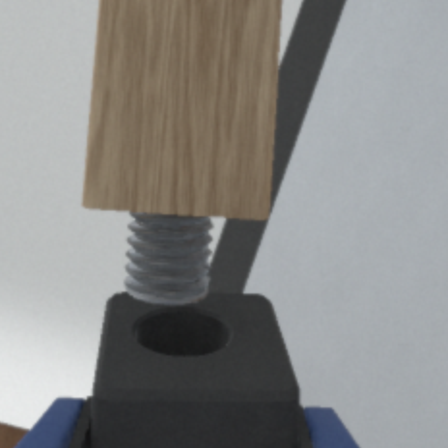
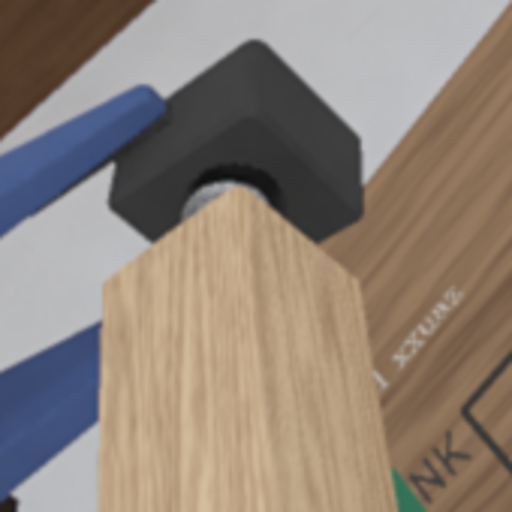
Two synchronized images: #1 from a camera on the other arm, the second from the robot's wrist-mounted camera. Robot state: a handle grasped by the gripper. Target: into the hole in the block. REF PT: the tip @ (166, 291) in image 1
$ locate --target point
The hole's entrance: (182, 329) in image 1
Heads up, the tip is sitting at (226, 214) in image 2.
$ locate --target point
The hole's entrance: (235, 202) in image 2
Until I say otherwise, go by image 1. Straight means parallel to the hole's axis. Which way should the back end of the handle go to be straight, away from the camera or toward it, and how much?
Toward the camera, 5 degrees.
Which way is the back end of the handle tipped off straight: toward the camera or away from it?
The back end is tipped away from the camera.
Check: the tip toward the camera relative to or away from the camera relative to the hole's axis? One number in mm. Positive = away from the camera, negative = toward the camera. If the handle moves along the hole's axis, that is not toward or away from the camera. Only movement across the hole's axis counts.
1
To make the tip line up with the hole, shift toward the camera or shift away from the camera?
toward
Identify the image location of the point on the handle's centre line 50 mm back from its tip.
(185, 19)
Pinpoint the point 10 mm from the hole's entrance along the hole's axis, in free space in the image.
(184, 277)
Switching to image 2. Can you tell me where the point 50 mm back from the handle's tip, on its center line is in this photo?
(243, 443)
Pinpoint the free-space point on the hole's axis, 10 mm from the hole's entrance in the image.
(232, 240)
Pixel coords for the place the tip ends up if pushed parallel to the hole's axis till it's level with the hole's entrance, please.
(228, 189)
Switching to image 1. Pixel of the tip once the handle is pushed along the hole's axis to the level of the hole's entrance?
(165, 326)
